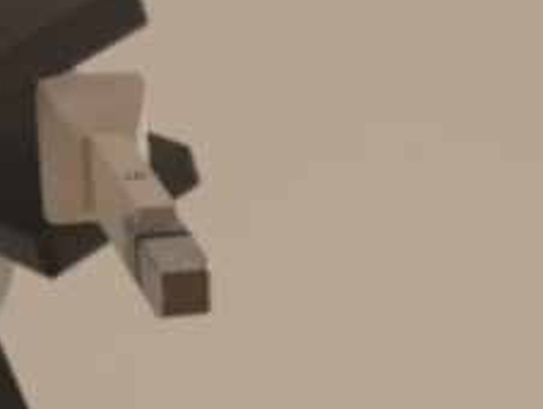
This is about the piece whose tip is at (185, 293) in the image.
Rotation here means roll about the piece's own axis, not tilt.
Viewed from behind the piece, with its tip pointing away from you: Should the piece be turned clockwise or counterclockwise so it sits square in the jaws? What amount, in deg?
Clockwise, 17°
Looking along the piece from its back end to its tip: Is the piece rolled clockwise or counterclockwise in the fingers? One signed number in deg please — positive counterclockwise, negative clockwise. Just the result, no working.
17
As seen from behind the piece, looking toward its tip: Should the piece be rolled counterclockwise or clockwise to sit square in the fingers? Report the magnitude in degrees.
Clockwise, 17°
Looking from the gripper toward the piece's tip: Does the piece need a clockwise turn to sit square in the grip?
Yes
